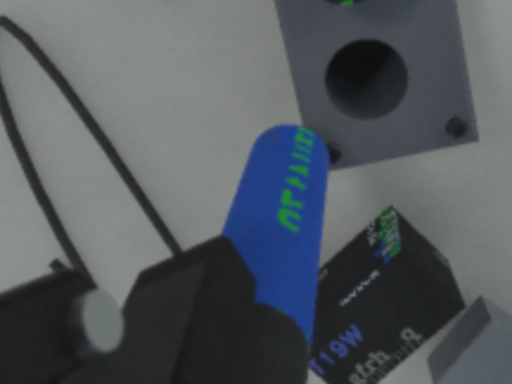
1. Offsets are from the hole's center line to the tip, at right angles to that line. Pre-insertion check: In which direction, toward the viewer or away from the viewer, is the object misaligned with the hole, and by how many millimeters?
Away from the viewer, 16.2 mm
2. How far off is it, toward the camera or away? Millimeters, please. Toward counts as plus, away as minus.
-16.2 mm
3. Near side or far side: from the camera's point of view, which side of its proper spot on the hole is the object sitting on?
Far side
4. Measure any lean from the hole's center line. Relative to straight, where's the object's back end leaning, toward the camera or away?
It's leaning away from the camera.
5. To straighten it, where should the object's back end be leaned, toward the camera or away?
It should be leaned toward the camera.
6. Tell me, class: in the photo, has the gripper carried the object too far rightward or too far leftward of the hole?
It has carried it too far leftward.
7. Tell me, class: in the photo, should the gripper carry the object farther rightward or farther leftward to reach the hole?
It should carry it farther rightward.
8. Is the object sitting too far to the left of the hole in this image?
Yes
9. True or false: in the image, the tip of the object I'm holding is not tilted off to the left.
True
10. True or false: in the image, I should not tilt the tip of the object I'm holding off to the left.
False
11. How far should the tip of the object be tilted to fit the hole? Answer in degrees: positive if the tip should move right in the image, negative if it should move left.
-4°
